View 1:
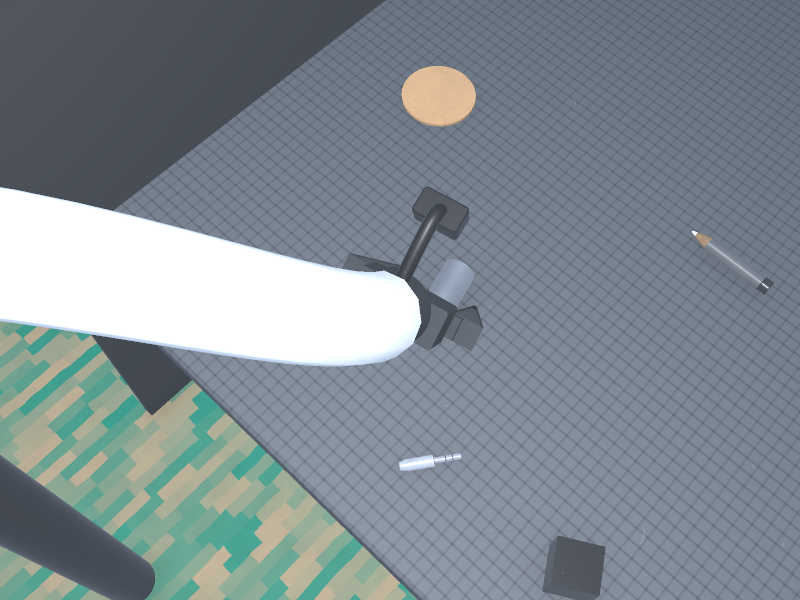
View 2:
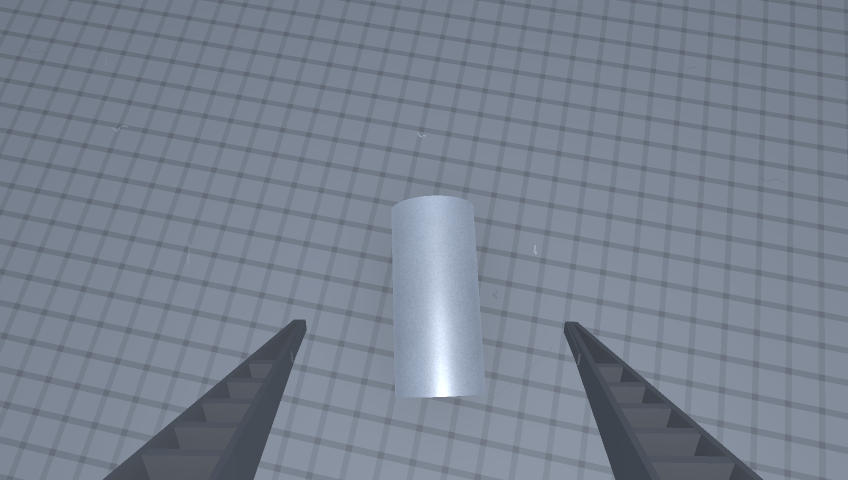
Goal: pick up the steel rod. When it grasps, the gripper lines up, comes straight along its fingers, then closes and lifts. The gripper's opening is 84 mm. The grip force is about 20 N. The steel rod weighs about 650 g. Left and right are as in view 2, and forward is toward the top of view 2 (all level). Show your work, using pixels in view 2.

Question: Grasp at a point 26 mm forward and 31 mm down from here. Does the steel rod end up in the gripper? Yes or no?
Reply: Open fingertips: [331, 265] and [539, 266]
Their height above the table: 33 mm
Way in: clear.
The fingers overlap it by 6 mm from their tips.
They meet a corner or a slope.
That's too steep for friction to hold.
Answer: No
